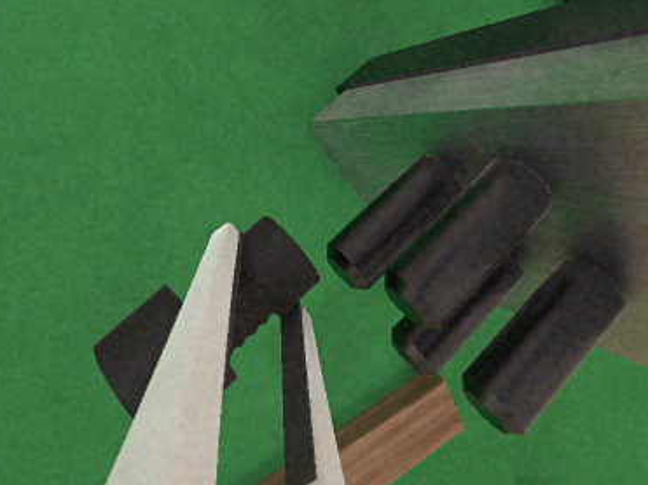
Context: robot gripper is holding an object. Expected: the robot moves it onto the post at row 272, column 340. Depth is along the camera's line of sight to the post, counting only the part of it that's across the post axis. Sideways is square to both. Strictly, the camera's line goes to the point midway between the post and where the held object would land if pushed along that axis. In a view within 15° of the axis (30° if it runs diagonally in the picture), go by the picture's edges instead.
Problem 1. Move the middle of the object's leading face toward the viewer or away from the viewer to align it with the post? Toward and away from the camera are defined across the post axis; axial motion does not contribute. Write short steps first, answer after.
Leading end at (291, 247), post at (340, 272)
Gap along the axis ≈ 5.9 mm
Pushed straight on, it lands at (312, 228)
Its miss has a component of 8.6 px toward the viewer
Scale that way ≈ 0.86 px/mm
Offset = 8.6 / 0.86 = 10.0 mm
Answer: away
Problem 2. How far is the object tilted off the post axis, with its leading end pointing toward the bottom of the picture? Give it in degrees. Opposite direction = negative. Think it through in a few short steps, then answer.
Leading end at (291, 247)
30 mm back along its center line: (176, 351)
If it were straight, that would be at (177, 353)
The difference has a component of 2.2 px toward the top of the picture
At about 5.36 px/mm, that's 2.2 / 5.36 = 0.4 mm
Its rear end leans asin(0.4 / 30) = 1° that way, so its leading end points toward the bottom of the picture
Answer: 1
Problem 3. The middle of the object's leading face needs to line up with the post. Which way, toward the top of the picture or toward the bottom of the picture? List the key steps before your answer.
Leading end at (291, 247), post at (340, 272)
Gap along the axis ≈ 5.9 mm
Pushed straight on, it lands at (312, 228)
Its miss has a component of 51.9 px toward the top of the picture
Scale that way ≈ 4.83 px/mm
Offset = 51.9 / 4.83 = 10.7 mm
Answer: down
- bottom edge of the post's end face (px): (355, 289)
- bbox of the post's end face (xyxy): [326, 256, 355, 289]
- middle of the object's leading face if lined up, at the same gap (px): (321, 291)
